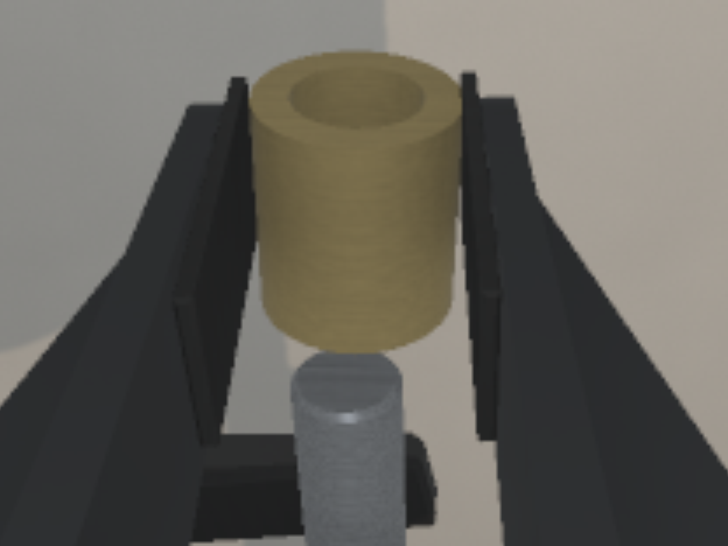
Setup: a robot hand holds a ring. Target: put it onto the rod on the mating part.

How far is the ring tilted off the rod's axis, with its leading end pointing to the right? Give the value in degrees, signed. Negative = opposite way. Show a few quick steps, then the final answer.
Leading end at [357, 294]
10 mm back along its center line: [357, 198]
If it were straight, that would be at [353, 199]
The difference has a component of 4.6 px to the right
At about 12.12 px/mm, that's 4.6 / 12.12 = 0.4 mm
Its rear end leans asin(0.4 / 10) = 2° that way, so its leading end points to the left
=> -2

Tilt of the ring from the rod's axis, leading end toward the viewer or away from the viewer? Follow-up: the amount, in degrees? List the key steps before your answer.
If it were straight, the ring would be seen about 52° from end-on
It's seen about 53° from end-on
Its rear end leans 53 - 52 = 1° away from the viewer, so its leading end points toward the viewer
=> Toward, 1 degree

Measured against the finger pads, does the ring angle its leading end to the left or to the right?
Left
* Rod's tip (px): [346, 378]
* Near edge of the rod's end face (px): [347, 412]
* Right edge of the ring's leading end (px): [452, 292]
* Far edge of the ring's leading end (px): [354, 241]
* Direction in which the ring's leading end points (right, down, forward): [-0.03, 0.83, 0.56]
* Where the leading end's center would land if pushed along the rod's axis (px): [360, 355]
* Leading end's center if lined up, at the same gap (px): [342, 317]
